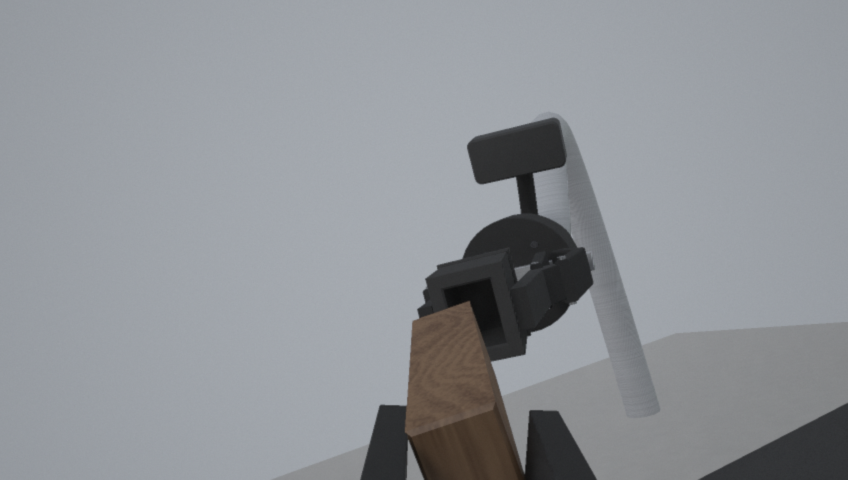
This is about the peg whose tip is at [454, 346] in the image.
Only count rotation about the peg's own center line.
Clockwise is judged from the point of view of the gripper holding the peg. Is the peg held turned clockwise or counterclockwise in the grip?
counterclockwise
